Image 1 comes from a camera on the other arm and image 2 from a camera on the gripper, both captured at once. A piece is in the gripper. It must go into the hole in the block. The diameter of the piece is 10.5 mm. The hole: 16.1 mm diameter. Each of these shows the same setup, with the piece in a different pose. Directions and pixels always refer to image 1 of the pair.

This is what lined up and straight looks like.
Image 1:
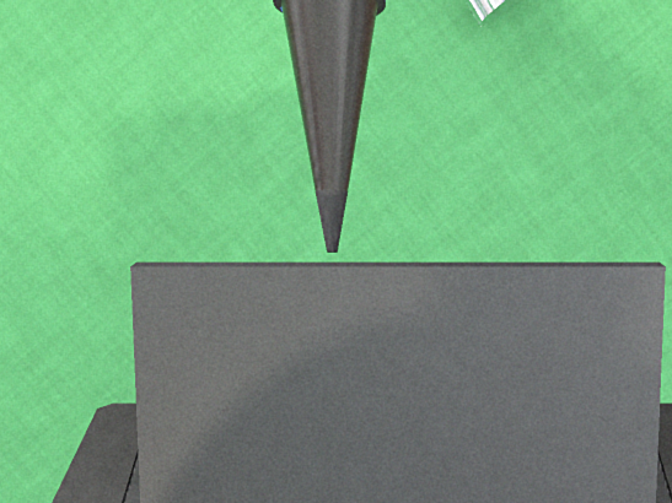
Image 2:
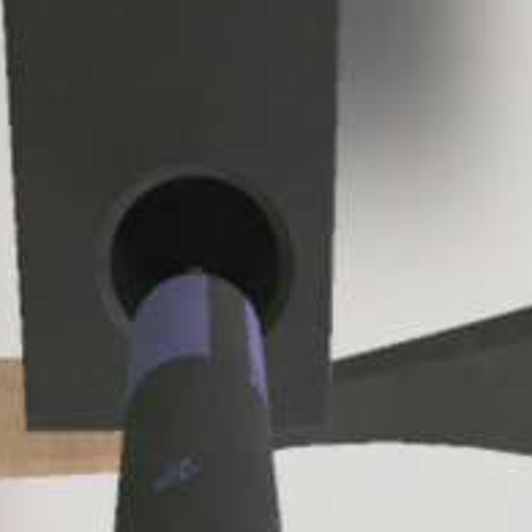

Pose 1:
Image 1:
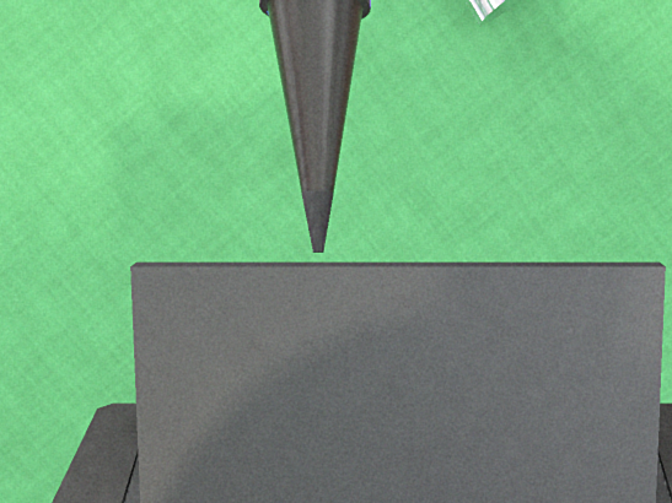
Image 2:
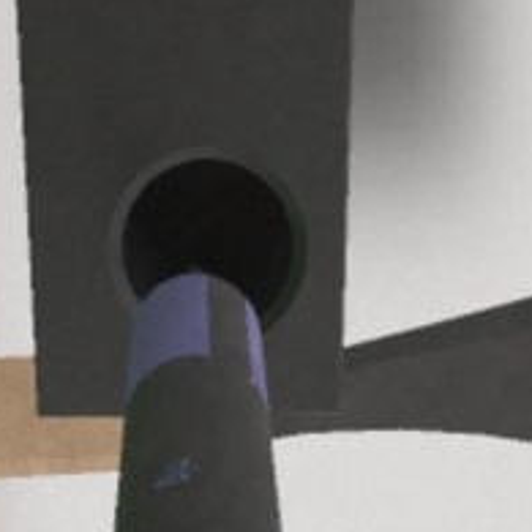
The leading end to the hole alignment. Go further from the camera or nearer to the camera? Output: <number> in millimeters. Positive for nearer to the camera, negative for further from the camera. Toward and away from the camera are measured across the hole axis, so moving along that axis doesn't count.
+1.3
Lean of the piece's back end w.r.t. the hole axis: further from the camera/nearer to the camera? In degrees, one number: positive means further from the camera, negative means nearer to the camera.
0
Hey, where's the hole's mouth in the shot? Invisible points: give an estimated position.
(332, 271)
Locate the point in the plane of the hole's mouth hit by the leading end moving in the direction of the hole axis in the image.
(318, 271)
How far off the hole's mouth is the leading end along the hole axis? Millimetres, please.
1.9 mm

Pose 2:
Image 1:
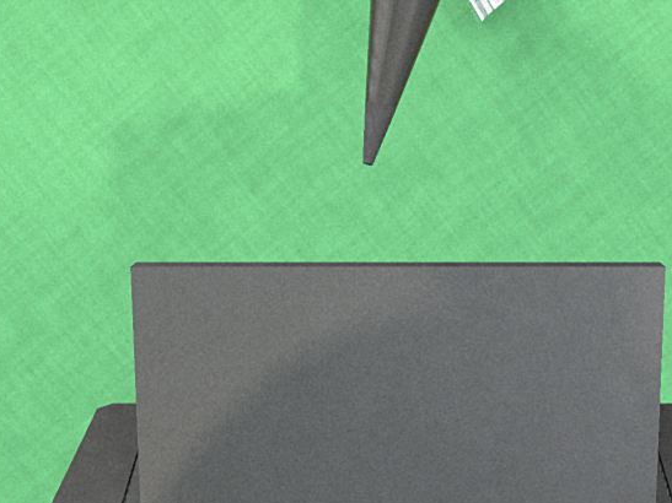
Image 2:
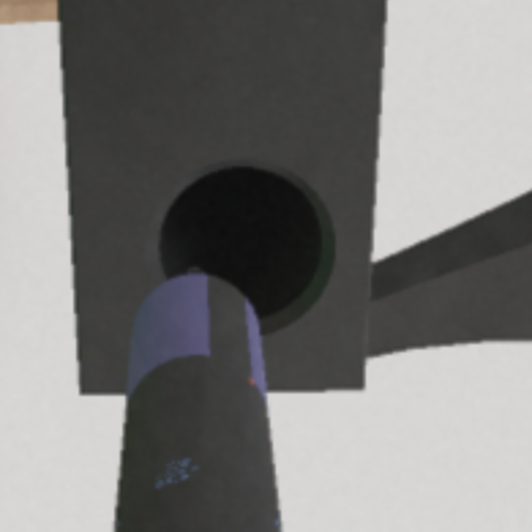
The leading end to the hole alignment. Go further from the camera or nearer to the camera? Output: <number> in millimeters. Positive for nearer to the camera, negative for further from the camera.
+4.5
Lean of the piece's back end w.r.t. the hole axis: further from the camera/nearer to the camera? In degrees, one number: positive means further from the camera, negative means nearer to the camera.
0
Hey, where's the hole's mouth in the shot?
(332, 271)
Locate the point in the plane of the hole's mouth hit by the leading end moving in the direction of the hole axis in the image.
(368, 273)
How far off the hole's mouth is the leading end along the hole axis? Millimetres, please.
10.9 mm

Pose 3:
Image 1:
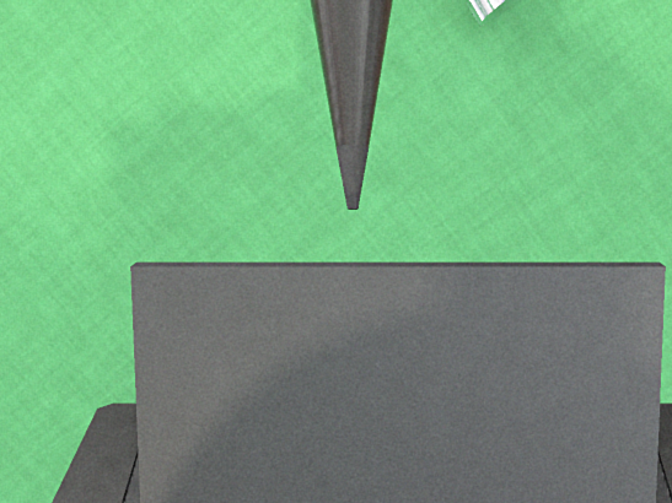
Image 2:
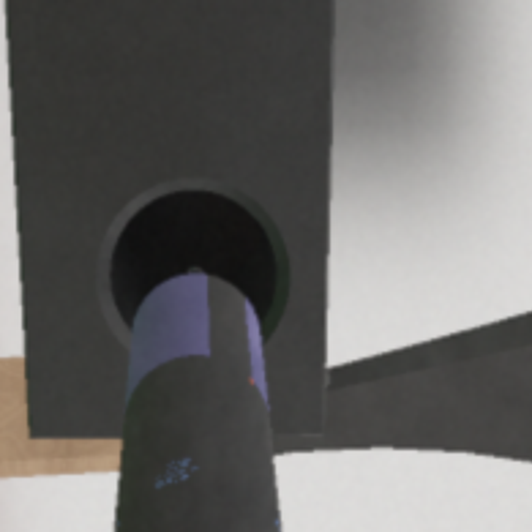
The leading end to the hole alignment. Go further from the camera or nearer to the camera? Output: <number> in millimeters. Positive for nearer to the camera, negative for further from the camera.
-0.3
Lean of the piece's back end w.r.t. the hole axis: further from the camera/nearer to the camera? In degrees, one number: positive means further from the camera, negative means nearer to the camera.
0
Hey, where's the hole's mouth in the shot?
(332, 271)
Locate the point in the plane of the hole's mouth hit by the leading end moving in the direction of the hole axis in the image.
(353, 271)
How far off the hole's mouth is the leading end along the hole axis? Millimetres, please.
5.8 mm
